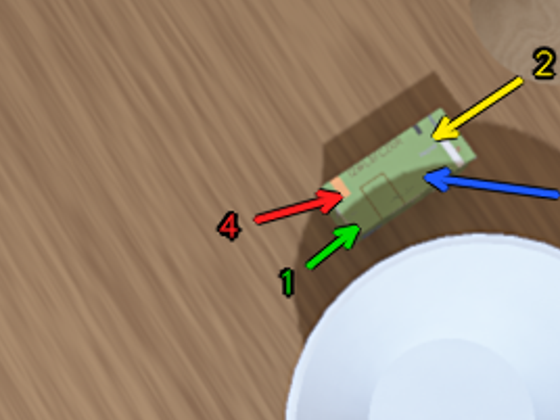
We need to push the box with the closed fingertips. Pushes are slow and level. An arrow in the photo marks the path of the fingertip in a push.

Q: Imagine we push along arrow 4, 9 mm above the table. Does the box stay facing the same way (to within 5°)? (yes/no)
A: yes
